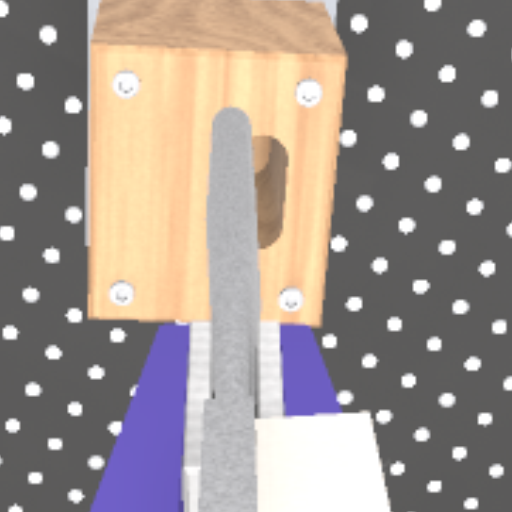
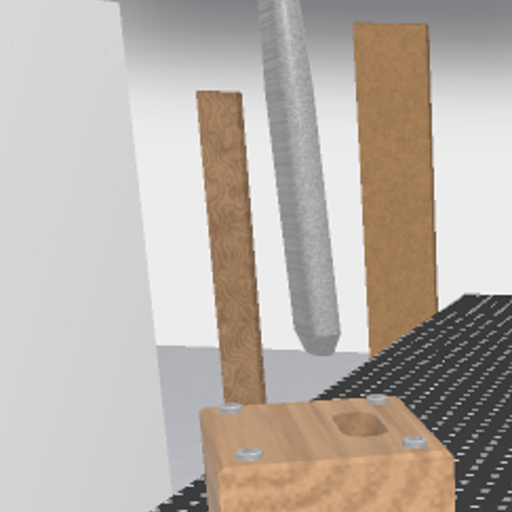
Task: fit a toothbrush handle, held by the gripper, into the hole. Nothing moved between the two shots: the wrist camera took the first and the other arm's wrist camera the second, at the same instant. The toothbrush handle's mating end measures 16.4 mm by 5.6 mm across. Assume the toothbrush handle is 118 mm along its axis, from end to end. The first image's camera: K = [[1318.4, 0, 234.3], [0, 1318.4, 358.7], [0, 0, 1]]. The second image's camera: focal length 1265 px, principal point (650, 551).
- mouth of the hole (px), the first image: (259, 193)
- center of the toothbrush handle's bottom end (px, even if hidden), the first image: (234, 156)
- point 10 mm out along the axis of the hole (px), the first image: (263, 216)
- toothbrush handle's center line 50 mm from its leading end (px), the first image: (233, 274)
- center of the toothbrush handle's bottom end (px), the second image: (319, 352)
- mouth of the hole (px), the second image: (359, 424)
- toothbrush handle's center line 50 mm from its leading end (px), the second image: (285, 66)
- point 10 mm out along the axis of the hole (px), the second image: (356, 370)
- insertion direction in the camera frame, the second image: [-0.02, 0.94, 0.34]
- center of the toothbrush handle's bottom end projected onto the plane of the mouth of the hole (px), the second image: (323, 413)
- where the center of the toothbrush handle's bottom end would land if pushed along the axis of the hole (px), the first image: (231, 131)
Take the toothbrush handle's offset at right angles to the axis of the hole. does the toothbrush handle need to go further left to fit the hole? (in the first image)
no
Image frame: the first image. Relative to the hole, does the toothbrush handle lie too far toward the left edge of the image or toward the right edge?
It lies too far toward the left edge.
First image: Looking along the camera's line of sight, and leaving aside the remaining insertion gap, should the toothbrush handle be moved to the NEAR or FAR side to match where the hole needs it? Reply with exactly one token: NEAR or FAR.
FAR
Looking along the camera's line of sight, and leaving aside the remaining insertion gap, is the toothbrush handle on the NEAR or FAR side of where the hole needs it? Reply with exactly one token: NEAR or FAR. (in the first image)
NEAR
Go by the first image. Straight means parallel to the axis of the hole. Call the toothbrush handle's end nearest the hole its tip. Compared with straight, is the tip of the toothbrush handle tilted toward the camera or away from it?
The tip is tilted 4° away from the camera.
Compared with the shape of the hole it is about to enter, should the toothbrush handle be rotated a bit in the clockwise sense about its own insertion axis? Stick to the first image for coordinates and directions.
Yes
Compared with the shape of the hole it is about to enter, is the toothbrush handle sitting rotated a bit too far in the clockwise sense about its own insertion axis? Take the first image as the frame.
No
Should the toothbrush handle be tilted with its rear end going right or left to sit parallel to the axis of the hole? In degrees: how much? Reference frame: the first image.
right, 2°
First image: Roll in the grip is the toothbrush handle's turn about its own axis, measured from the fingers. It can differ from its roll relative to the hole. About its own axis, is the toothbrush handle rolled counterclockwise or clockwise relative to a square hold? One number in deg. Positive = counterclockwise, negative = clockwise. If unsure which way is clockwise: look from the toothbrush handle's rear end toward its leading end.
4
